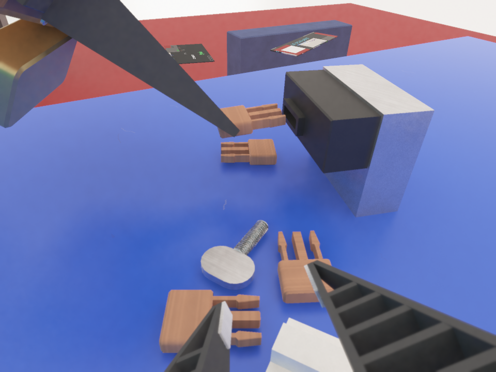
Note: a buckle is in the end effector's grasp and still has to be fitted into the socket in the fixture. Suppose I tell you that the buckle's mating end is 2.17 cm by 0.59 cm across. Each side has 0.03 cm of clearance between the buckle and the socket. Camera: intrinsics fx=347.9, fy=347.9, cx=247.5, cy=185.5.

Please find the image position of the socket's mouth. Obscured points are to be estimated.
(289, 116)
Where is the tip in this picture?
(281, 113)
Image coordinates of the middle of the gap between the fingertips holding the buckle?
(231, 128)
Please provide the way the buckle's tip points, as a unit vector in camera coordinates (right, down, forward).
[0.98, -0.18, 0.12]
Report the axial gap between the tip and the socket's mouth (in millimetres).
3.8 mm
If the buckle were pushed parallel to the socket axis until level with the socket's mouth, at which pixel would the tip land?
(287, 113)
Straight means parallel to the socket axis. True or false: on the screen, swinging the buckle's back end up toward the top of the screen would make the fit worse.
False
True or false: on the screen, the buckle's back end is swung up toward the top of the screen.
False
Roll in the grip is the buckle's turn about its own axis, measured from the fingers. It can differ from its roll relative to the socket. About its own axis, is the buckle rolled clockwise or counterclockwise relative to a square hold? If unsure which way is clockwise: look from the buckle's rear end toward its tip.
clockwise
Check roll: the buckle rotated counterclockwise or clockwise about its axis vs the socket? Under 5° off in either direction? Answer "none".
none
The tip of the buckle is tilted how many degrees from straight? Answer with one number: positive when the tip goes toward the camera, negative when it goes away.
+4°
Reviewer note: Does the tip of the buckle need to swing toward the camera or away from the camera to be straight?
The tip needs to swing 4° away from the camera.
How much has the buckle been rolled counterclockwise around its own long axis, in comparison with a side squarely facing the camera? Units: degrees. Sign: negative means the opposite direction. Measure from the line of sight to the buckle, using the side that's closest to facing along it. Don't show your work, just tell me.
-26
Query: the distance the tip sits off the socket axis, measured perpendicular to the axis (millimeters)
4.9 mm
